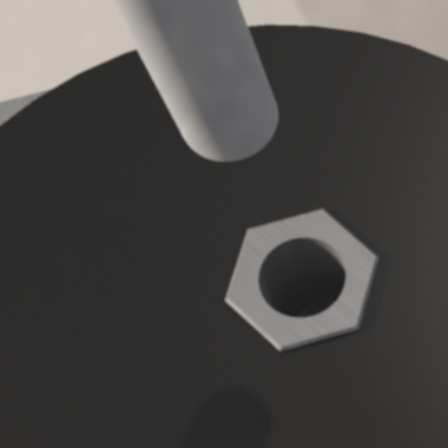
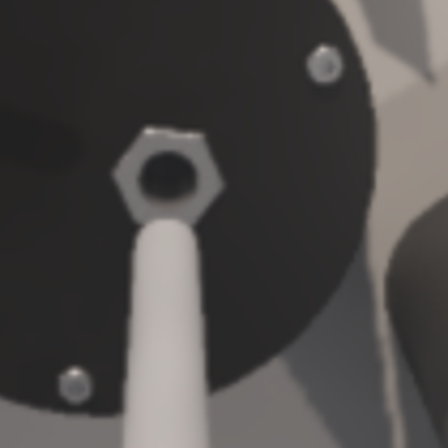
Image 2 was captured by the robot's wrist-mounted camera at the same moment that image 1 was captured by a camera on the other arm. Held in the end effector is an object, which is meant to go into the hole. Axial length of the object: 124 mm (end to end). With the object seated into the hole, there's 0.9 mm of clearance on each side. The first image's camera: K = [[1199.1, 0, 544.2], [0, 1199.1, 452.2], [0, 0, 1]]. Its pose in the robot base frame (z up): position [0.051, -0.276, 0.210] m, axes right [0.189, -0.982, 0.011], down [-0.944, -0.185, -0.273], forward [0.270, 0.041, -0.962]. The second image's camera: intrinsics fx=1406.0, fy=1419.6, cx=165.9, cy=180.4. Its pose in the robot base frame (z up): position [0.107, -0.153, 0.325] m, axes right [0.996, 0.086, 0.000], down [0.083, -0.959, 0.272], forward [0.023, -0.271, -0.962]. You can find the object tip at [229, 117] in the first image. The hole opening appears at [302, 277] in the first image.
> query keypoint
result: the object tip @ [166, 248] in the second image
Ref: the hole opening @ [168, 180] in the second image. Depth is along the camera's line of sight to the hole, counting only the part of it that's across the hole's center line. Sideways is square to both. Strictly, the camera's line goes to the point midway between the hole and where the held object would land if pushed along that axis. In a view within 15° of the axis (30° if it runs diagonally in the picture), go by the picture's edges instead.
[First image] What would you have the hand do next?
It's lined up and straight, so slide it straight in.
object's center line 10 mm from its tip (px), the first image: [205, 64]
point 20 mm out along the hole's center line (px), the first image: [273, 212]
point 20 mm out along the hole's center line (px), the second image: [168, 209]
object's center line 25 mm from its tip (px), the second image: [166, 300]
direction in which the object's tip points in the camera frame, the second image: [0.00, -0.27, 0.96]
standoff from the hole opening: 4.27 cm
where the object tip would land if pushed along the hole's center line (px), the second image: [166, 180]
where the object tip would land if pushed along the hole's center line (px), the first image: [301, 279]
